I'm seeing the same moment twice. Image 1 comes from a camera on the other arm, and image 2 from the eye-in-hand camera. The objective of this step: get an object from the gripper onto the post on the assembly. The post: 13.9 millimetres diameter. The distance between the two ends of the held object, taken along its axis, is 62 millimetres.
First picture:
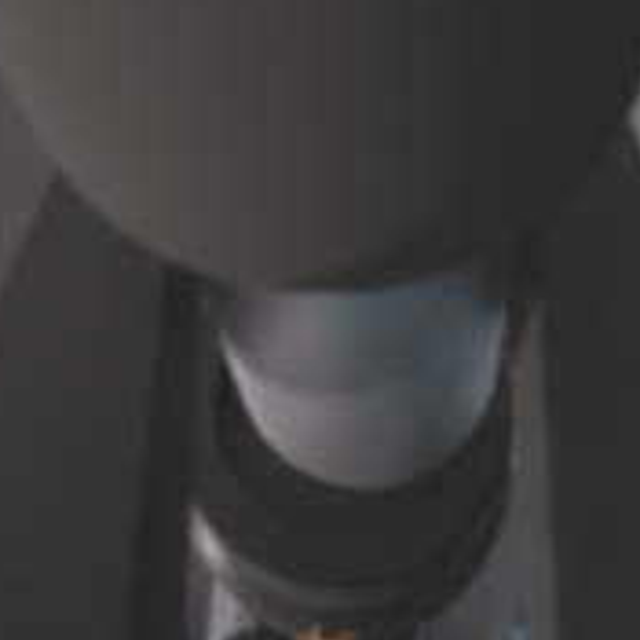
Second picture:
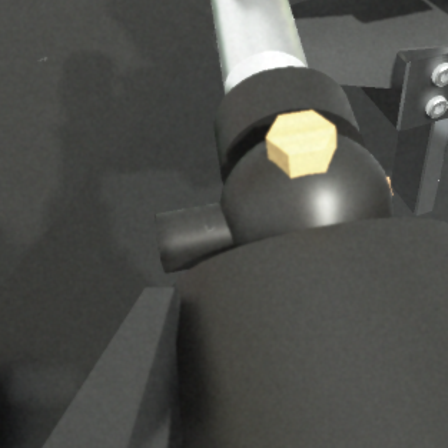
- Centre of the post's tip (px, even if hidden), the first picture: (367, 358)
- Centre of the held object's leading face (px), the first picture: (341, 402)
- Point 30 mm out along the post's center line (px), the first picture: (376, 452)
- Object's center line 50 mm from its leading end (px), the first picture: (351, 531)
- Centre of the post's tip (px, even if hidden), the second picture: (270, 95)
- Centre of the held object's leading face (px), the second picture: (283, 121)
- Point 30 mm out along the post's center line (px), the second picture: (302, 239)
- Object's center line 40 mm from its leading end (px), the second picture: (344, 352)
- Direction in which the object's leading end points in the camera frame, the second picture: [-0.24, -0.66, 0.71]
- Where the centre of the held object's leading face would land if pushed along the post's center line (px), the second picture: (275, 87)
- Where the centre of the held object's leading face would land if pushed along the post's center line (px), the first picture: (336, 372)
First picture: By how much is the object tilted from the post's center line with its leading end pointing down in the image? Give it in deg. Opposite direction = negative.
-1
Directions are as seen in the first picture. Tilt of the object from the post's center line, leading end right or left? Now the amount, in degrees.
Right, 1°
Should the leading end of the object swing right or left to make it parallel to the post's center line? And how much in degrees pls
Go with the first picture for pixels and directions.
Left, 1°
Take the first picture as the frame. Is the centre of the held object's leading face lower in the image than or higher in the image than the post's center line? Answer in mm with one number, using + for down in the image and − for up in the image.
+0.7
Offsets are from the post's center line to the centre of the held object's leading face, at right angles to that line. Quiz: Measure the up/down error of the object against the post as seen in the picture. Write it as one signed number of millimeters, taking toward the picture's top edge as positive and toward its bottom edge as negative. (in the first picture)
-0.7 mm
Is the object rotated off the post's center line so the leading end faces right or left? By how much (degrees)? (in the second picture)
Left, 1°
